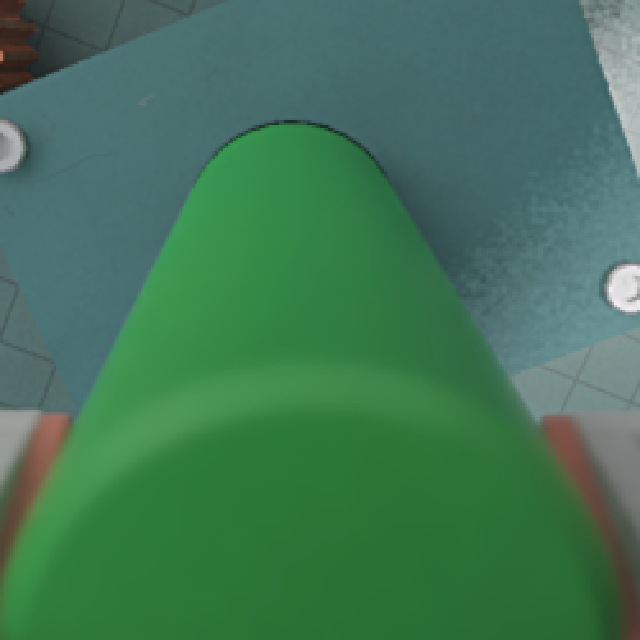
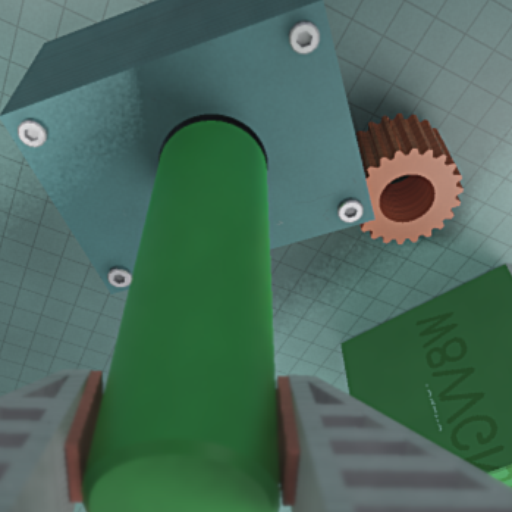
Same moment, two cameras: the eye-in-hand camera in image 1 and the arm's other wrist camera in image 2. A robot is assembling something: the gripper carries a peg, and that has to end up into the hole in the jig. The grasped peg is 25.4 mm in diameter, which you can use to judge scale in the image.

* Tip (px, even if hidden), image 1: [292, 229]
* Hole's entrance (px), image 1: [292, 229]
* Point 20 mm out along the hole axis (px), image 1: [290, 258]
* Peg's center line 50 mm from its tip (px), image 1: [297, 355]
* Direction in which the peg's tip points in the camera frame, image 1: [-0.02, -0.24, 0.97]
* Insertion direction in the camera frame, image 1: [0.00, -0.20, 0.98]
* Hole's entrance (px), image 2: [213, 166]
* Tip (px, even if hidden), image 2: [213, 170]
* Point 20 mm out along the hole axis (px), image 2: [210, 212]
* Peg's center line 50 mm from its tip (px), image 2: [200, 302]
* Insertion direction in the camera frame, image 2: [-0.02, -0.68, 0.74]
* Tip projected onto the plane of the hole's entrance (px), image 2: [213, 167]
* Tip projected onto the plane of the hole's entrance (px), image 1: [292, 227]

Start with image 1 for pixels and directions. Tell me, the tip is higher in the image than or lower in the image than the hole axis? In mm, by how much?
Higher, 0.2 mm

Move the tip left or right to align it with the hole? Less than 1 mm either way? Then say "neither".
neither

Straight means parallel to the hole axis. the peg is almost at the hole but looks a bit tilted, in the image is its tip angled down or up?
its tip is angled up.

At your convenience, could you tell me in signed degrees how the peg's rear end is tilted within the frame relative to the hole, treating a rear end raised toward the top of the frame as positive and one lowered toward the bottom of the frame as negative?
-2°

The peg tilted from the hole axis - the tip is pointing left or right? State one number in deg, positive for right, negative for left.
-1
